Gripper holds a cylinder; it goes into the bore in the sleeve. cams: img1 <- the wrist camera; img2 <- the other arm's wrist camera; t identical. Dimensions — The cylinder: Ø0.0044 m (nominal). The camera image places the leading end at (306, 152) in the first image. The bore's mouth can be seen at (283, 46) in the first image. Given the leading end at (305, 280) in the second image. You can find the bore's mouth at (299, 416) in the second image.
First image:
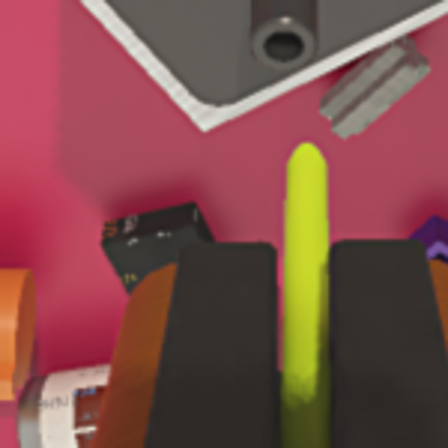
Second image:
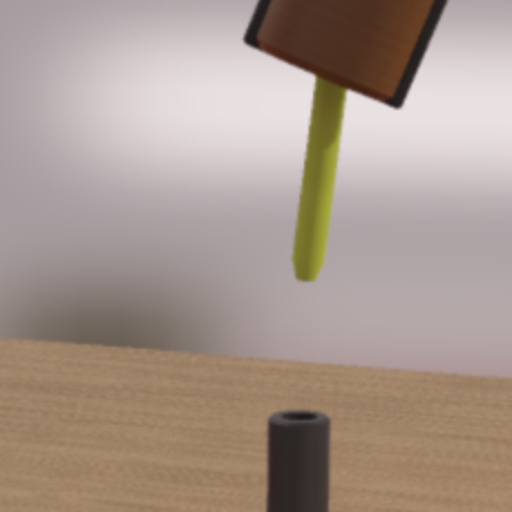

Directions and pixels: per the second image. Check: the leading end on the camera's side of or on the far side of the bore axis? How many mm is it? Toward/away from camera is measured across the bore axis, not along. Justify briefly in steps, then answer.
The second image: leading end at (305, 280), bore at (299, 416)
The first image: leading end at (306, 152), bore at (283, 46)
Let g be the gap along the axis, d the offset away from the second image's camera, and s the offset to the right in the second image
s ≈ 0.5 mm
In the second image it looks 18.2 mm out along the axis: 0.97 g + 0.22 d = 18.2
In the first image it looks 2.7 mm across the axis (right is positive): -1.0 d - 0.08 s = 2.7
Solving: g = 19.4 mm, d = -2.7 mm
Answer: camera's side, 2.7 mm

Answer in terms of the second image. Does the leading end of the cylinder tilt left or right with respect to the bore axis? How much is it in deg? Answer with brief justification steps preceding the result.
Leading end at (305, 280)
20 mm back along its center line: (325, 132)
If it were straight, that would be at (308, 131)
The difference has a component of 16.8 px right
At about 7.56 px/mm, that's 16.8 / 7.56 = 2.2 mm
Its tail end leans asin(2.2 / 20) = 6° that way, so its leading end points left
Answer: left, 6 deg

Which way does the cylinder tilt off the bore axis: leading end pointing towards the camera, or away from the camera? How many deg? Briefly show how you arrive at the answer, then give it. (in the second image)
If it were straight, the cylinder would be seen about 82° from end-on
It's seen about 82° from end-on
Its tail end leans 82 - 82 = 0°
Answer: 0 deg
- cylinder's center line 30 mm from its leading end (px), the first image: (305, 359)
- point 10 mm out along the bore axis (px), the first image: (283, 101)
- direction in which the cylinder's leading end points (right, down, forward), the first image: [-0.01, -0.45, 0.89]
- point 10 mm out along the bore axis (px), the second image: (300, 344)
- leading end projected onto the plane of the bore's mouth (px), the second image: (303, 421)
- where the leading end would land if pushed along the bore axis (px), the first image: (305, 41)

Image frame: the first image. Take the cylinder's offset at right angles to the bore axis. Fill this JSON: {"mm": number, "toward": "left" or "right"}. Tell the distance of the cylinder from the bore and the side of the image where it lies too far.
{"mm": 2.7, "toward": "right"}

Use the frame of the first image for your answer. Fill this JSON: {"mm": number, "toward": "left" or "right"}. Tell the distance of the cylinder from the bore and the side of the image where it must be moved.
{"mm": 2.7, "toward": "left"}
